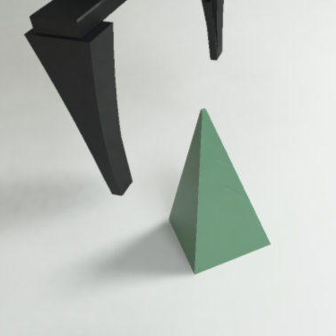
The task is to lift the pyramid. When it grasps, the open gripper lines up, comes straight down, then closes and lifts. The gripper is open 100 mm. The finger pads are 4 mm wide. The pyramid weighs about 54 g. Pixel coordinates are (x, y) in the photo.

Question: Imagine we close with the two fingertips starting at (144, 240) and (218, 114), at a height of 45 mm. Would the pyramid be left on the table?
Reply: Yes.
